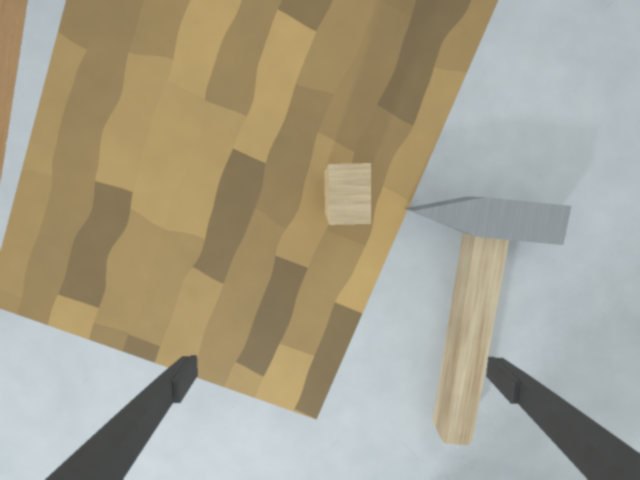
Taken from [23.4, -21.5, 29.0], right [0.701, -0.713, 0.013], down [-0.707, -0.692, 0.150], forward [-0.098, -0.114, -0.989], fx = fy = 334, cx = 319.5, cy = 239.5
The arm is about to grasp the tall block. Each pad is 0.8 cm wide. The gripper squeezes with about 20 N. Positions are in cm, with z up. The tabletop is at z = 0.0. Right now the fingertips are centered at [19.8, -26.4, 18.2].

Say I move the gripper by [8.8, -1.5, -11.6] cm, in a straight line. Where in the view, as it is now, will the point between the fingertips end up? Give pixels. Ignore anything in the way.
[437, 201]

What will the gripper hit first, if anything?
The tall block
